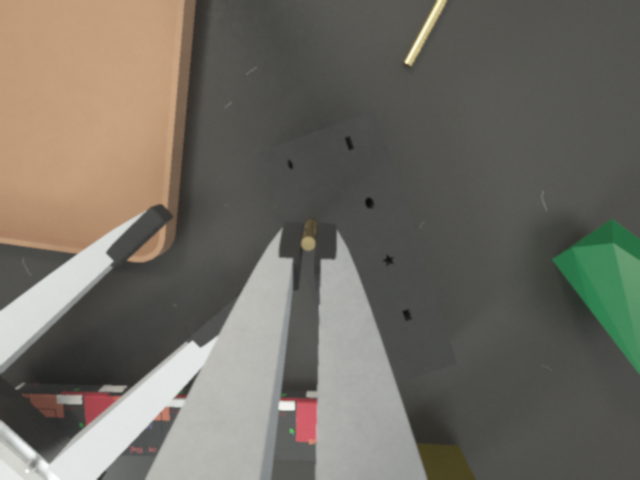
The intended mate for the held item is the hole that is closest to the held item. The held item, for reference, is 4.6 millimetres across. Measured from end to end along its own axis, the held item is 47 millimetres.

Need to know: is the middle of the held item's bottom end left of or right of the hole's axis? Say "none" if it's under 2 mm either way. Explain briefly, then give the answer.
Tip at [311, 223], hole at [311, 223]
Gap along the axis ≈ 0.2 mm
Pushed straight in, it lands at [311, 223]
Its miss has a component of 0.1 px left
Scale that way ≈ 2.27 px/mm
Offset = 0.1 / 2.27 = 0.0 mm
Answer: none
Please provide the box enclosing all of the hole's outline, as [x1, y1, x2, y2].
[306, 218, 317, 229]
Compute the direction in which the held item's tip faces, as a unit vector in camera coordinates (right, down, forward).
[0.00, -0.18, 0.98]
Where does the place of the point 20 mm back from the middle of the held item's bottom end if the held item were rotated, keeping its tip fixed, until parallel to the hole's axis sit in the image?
[310, 231]
